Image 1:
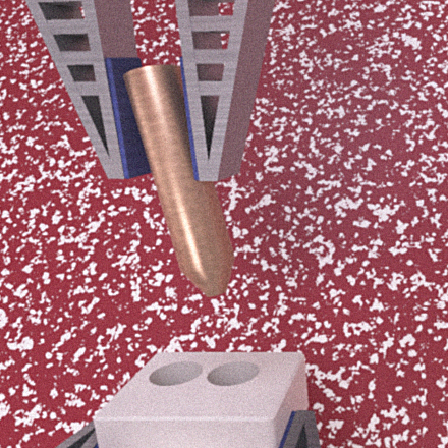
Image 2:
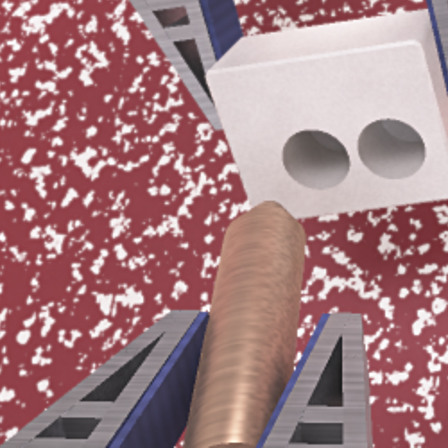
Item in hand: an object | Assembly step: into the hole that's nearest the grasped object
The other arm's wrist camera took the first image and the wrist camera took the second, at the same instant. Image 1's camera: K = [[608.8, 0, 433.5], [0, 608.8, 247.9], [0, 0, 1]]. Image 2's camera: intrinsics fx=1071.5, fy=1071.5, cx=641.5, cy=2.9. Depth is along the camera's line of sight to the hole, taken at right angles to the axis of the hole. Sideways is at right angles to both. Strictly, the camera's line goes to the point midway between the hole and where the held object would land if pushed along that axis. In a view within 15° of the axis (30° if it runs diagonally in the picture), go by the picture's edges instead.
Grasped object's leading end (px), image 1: [217, 294]
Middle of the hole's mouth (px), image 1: [233, 373]
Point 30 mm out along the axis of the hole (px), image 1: [221, 272]
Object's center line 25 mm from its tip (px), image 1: [190, 201]
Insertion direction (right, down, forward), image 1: [0.01, 0.96, 0.29]
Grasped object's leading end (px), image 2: [269, 211]
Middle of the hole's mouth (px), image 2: [315, 159]
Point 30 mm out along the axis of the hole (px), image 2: [262, 242]
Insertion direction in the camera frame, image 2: [0.04, -0.36, 0.93]
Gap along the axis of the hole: 25.1 mm
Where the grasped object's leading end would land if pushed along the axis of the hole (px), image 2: [314, 145]
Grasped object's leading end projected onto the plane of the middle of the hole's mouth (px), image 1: [227, 379]
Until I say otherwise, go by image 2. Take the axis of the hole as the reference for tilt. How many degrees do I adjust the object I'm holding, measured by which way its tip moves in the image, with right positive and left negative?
16°
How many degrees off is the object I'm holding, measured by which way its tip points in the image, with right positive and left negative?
-16°
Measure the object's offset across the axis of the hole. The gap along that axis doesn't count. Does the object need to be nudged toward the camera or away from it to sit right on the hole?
Away from it
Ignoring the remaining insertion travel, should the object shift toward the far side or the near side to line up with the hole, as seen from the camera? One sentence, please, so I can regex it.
It should shift toward the far side.
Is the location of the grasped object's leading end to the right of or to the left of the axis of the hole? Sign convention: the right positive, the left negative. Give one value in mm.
-2.0
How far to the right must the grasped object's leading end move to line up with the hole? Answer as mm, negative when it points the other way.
2.0
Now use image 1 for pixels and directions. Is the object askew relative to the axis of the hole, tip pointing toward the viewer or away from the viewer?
Toward
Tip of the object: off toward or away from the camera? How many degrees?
Toward, 13°
